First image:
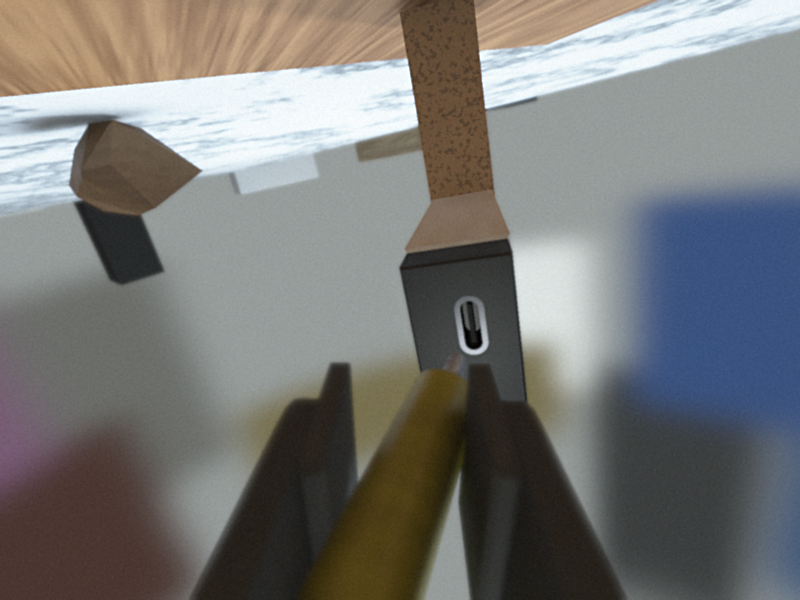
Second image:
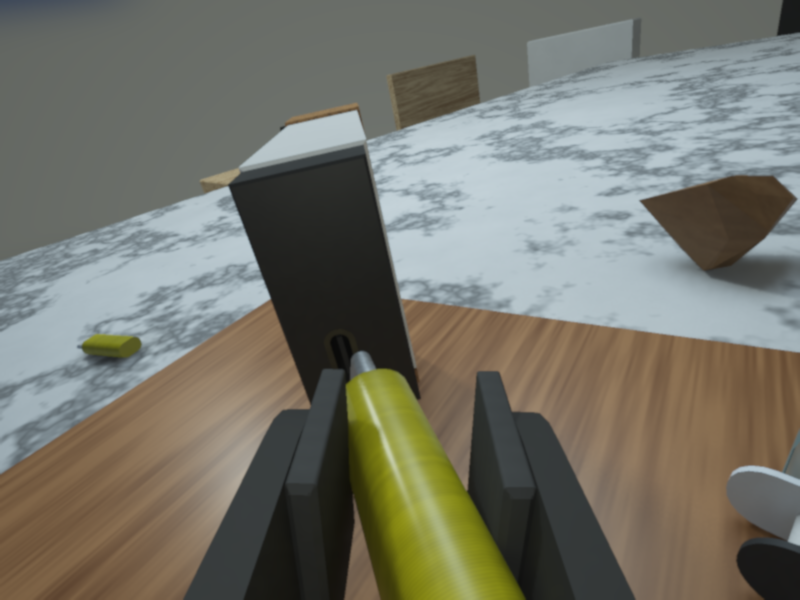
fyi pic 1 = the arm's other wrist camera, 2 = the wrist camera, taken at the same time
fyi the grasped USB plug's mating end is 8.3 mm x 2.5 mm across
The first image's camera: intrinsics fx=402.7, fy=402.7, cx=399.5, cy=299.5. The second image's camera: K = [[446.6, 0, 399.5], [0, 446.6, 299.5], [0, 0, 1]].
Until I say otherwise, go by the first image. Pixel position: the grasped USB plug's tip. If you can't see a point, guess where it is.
[455, 377]
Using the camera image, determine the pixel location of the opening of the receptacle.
[471, 325]
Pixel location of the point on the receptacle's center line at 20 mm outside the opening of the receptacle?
[472, 402]
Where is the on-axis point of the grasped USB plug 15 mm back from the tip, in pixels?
[424, 453]
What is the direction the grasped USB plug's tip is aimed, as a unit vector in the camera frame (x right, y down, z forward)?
[0.34, -0.39, 0.86]
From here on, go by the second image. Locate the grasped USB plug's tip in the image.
[359, 379]
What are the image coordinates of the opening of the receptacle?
[344, 358]
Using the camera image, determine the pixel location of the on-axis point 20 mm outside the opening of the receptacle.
[344, 461]
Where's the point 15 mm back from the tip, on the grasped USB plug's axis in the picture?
[392, 463]
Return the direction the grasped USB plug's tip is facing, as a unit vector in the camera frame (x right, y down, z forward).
[-0.29, -0.39, 0.87]
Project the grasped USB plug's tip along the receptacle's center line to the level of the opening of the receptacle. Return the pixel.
[358, 338]
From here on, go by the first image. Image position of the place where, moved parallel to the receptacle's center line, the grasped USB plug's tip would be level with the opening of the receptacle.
[457, 343]
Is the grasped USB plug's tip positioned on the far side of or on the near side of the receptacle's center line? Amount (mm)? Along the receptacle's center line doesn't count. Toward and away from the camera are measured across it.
3.3 mm to the far side
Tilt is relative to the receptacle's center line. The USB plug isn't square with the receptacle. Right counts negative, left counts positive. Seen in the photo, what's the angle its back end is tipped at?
11°
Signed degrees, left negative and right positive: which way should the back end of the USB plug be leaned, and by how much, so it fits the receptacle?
+11°
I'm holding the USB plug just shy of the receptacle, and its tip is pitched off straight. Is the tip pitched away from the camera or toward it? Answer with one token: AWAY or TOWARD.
TOWARD
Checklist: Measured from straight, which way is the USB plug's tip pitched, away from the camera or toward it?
The tip is pitched 2° toward the camera.
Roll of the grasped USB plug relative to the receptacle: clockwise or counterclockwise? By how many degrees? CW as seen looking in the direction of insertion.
15° clockwise
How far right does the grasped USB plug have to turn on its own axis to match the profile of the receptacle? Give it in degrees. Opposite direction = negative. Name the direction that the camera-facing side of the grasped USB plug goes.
-15
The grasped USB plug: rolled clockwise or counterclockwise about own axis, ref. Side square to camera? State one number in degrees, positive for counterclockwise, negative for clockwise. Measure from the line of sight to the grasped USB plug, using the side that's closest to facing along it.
+11
